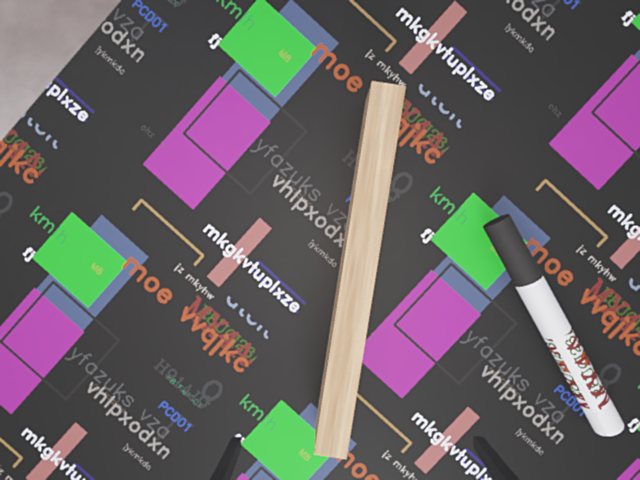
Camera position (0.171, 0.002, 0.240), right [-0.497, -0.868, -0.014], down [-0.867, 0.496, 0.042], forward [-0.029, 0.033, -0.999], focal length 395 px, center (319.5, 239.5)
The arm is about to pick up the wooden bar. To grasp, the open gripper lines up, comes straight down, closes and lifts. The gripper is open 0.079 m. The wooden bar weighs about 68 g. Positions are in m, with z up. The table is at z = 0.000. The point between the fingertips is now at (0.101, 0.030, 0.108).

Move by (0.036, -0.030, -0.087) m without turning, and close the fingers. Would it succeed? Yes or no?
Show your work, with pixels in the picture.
Open fingertips: (288, 275) and (430, 273)
Their height above the table: 0.021 m
Way in: clear.
The fingers overlap it by 0.011 m from their tips.
Width at the pads: 0.018 m
Once gripped, the pads press on it about 10° from head-on.
Weight: about 68 g
Center of mass: (356, 270), 0.002 m horizontally from the middle of where it's gripped
The pads can hold that.
Answer: Yes
